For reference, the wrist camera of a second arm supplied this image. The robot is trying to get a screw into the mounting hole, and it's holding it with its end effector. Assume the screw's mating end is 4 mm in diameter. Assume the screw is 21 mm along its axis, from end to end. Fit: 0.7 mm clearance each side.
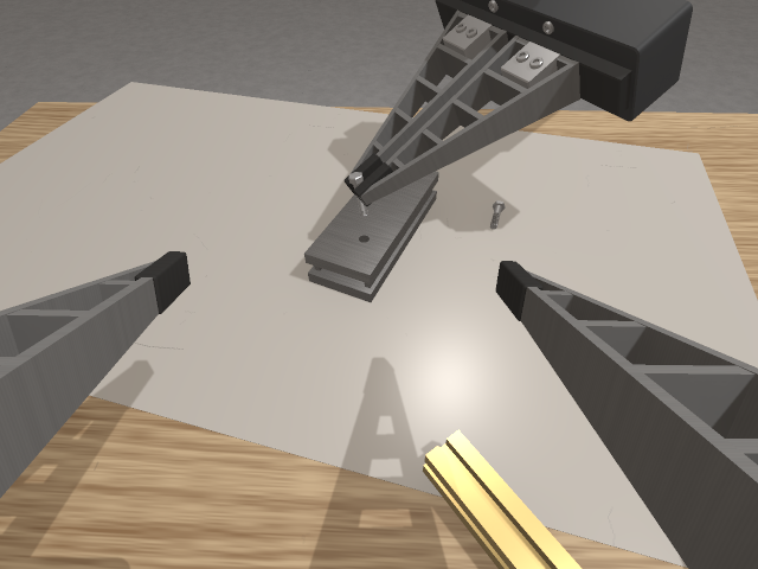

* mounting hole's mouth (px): (364, 238)
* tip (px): (364, 214)
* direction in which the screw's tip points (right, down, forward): [0.17, 0.71, 0.68]
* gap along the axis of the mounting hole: 7.2 mm
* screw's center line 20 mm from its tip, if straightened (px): (363, 178)
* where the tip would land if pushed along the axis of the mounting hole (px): (364, 225)

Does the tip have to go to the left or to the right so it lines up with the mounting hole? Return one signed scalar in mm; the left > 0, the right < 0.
+0.8

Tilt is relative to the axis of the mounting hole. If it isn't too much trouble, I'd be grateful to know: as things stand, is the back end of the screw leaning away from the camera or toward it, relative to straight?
Away

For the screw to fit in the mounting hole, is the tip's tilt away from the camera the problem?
No

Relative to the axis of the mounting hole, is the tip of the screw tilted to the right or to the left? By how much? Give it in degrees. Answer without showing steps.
right, 9°

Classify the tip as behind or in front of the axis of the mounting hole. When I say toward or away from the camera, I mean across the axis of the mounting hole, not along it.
behind
